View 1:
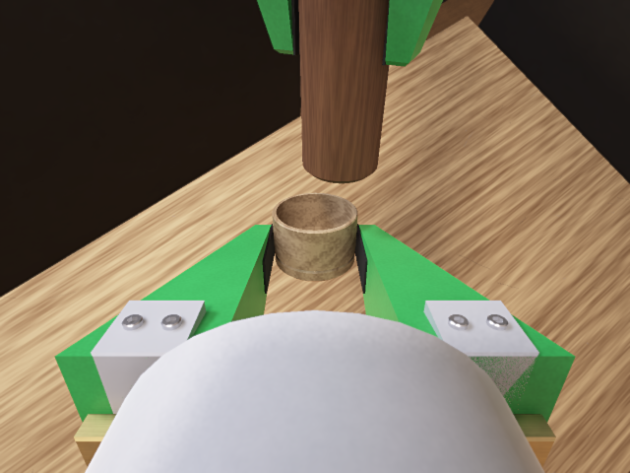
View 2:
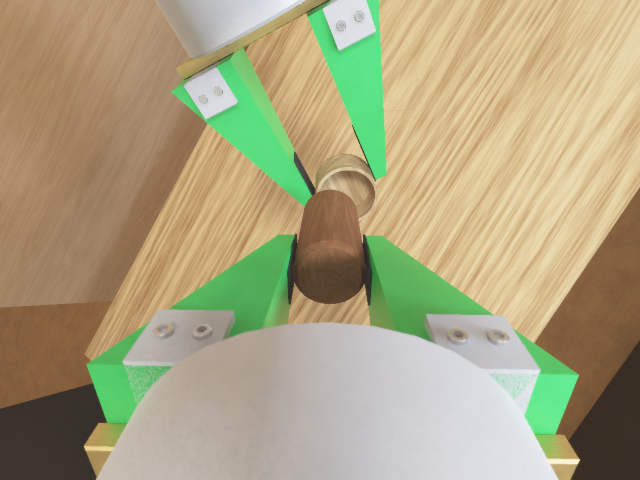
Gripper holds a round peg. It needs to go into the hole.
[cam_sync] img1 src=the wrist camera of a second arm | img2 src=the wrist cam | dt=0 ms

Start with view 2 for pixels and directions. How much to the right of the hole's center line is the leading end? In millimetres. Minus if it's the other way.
-10

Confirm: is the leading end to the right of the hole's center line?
no

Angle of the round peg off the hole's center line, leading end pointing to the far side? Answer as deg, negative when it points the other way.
+6

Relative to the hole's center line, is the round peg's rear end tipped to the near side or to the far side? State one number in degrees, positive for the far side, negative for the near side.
-6

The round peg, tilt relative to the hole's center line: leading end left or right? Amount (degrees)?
right, 2 deg
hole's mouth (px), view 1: [314, 210]
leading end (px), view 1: [339, 167]
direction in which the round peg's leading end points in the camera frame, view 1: [0.00, 0.79, 0.62]
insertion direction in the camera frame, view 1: [0.00, 0.85, 0.53]
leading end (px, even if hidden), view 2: [330, 213]
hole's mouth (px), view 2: [346, 197]
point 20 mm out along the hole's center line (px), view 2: [349, 213]
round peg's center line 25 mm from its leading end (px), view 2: [330, 234]
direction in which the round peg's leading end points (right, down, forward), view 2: [0.03, -0.43, 0.90]
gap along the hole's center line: 20 mm
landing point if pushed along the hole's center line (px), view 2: [328, 197]
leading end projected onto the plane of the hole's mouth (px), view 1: [337, 215]

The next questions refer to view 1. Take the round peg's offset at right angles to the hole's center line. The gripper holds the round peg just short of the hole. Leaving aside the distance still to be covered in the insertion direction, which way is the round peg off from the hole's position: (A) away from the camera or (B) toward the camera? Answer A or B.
B

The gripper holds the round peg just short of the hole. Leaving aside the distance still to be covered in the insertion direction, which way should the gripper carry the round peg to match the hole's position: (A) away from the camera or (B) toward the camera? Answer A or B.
A
